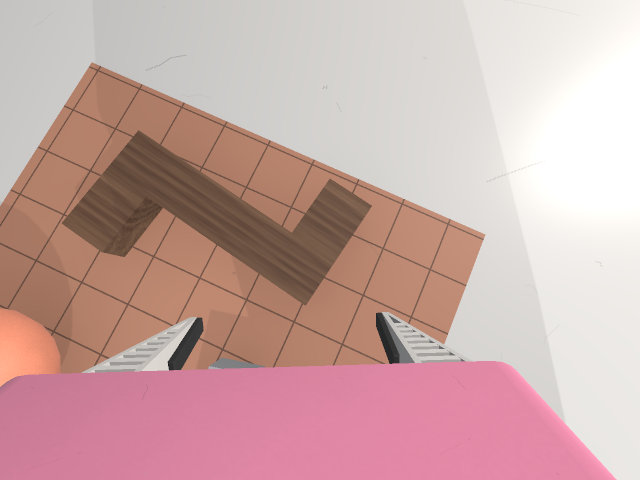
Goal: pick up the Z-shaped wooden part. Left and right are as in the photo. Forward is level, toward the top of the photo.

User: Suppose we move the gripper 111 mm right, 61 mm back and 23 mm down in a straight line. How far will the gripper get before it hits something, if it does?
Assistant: All the way
